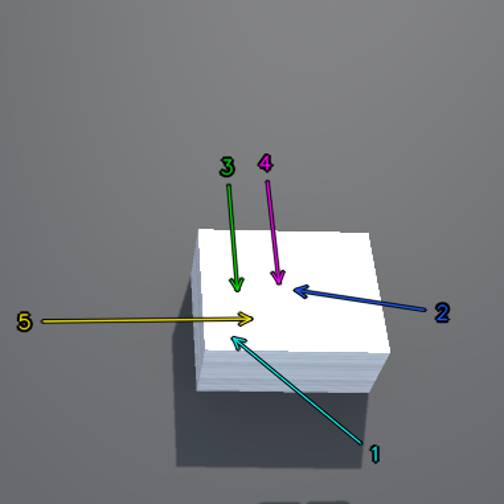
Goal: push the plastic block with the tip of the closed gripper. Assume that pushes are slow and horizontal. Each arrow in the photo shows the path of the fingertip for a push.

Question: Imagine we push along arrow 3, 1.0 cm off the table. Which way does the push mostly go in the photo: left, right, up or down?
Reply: down

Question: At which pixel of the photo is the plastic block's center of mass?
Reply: (283, 311)

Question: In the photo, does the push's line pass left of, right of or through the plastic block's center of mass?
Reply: Left of it

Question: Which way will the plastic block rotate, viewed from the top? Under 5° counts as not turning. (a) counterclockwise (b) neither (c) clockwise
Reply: a
